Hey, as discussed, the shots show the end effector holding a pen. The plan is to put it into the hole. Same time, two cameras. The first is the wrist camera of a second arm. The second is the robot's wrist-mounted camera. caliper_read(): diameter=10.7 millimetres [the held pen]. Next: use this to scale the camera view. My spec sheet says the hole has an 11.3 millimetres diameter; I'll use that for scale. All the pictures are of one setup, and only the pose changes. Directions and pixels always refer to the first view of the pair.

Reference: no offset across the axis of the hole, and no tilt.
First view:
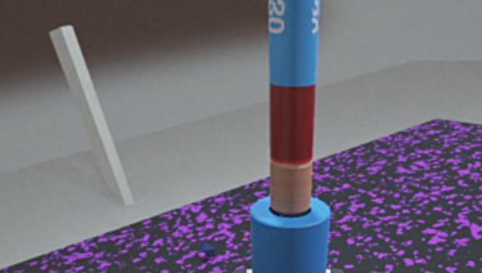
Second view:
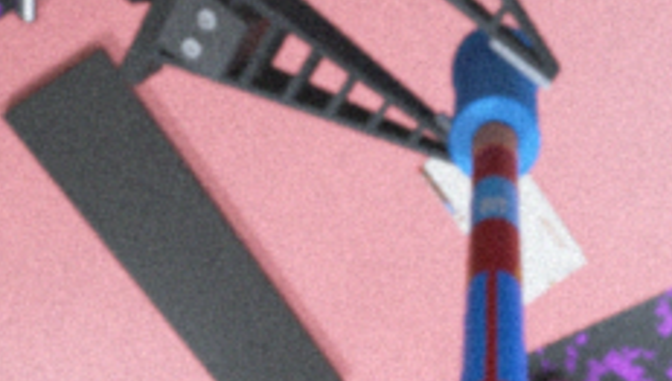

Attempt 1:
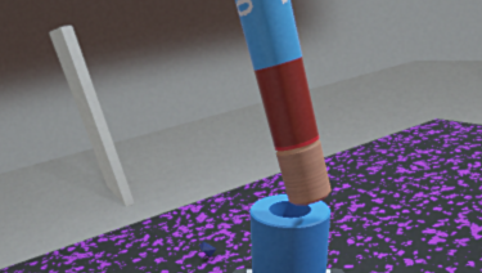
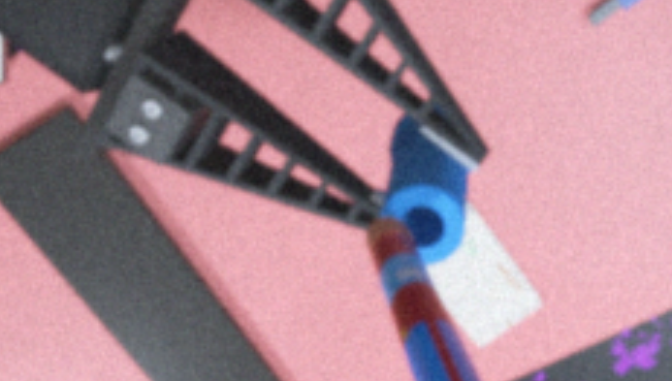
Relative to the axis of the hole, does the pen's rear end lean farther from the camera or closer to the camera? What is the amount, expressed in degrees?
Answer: 3 degrees farther
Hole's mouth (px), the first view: (290, 208)
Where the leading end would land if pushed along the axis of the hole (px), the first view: (309, 219)
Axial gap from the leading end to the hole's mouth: 5.8 mm

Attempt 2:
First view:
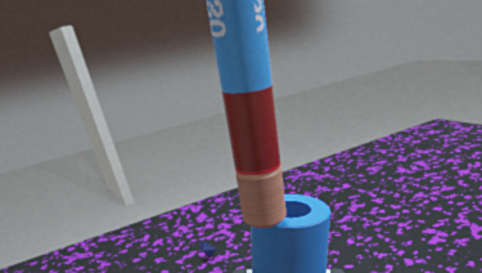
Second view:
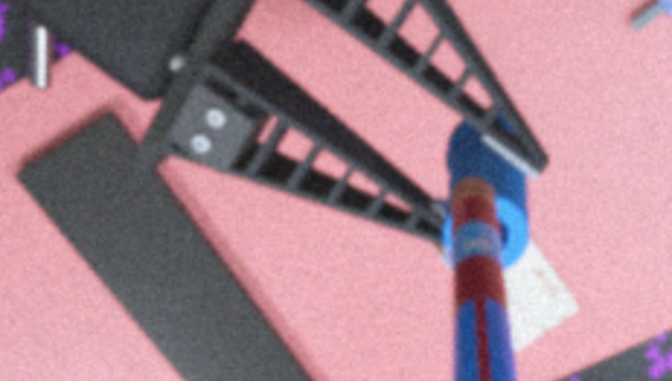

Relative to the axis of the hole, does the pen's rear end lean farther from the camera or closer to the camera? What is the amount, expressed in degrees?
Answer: 2 degrees closer
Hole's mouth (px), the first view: (290, 208)
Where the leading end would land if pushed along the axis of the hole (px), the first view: (265, 222)
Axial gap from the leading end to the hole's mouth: 0.9 mm

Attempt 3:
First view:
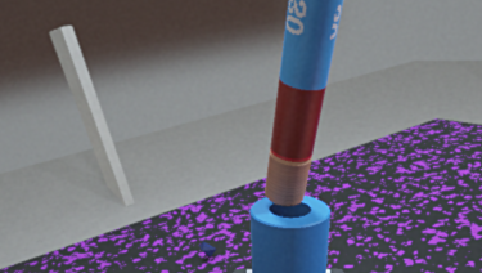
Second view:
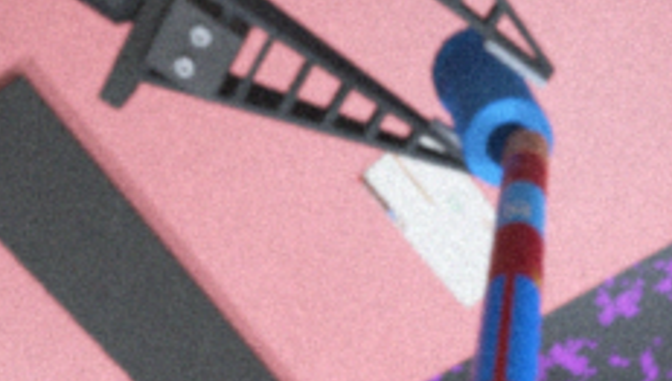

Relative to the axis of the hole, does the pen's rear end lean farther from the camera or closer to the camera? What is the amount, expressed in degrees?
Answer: 11 degrees closer
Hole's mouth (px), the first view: (290, 208)
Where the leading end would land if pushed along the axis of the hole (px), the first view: (283, 203)
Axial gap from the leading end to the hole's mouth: 1.7 mm
